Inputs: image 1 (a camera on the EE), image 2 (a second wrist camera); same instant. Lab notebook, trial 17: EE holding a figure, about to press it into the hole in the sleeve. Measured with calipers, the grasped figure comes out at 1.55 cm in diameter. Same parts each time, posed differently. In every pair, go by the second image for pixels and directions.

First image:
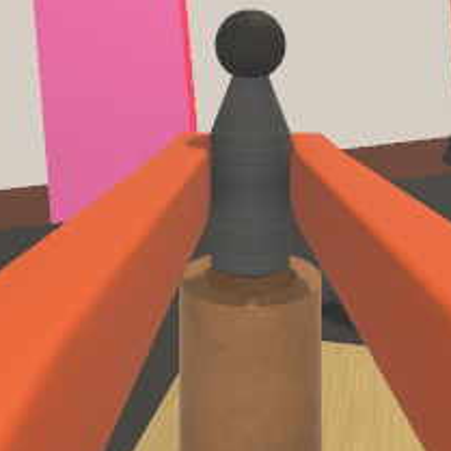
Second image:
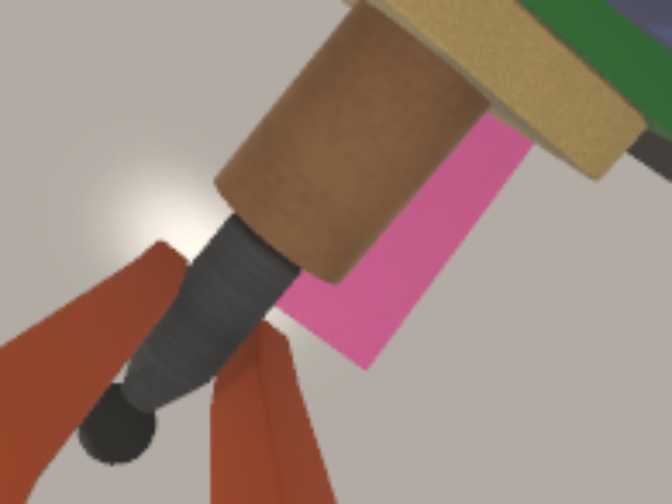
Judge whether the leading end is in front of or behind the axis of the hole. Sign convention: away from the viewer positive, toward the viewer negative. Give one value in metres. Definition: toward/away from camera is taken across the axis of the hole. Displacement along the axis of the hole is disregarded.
0.0000

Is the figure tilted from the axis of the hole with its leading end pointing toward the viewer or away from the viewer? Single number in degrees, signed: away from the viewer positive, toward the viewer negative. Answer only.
0

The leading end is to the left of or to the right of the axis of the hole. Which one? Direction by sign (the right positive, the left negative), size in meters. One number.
0.0000

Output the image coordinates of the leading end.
[268, 240]

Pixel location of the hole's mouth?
[277, 229]

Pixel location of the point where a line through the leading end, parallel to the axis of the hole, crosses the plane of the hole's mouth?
[277, 229]

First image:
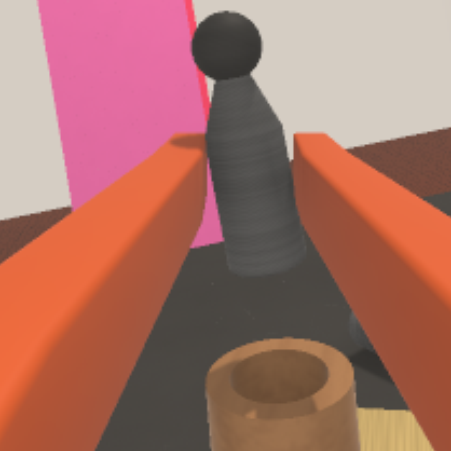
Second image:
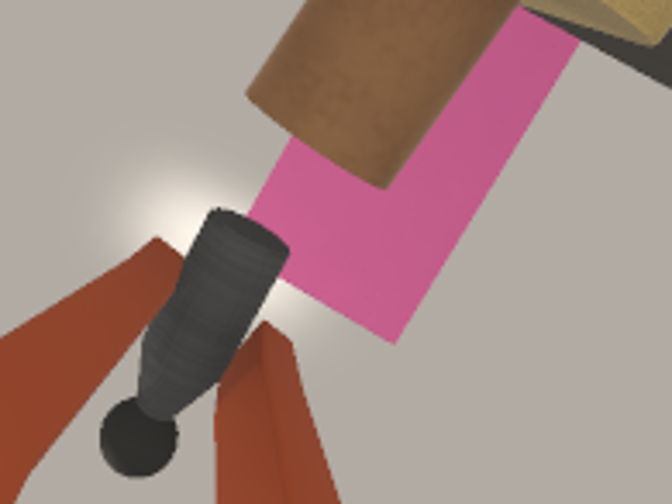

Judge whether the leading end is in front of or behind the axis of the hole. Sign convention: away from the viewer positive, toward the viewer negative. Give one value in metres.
0.0050

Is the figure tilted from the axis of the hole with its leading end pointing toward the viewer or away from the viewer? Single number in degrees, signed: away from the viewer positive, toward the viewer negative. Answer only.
-1

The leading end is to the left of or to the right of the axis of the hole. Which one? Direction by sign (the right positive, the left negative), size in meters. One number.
-0.0004

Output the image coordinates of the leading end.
[251, 229]

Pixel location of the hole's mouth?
[316, 140]

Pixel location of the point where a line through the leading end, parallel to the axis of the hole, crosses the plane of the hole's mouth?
[315, 136]
